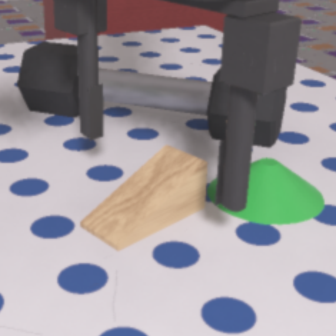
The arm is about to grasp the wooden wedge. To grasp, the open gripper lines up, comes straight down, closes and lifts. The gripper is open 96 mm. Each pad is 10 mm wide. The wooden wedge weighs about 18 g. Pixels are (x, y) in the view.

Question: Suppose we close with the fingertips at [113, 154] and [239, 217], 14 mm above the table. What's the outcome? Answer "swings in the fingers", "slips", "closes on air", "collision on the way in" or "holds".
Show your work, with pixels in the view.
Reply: Way in: clear.
The fingers overlap it by 13 mm from their tips.
Width at the pads: 29 mm
Once gripped, the pads press on it head-on.
Weight: about 18 g
Center of mass: [156, 196], 11 mm horizontally from the middle of where it's gripped
The pads can hold that.
Answer: holds
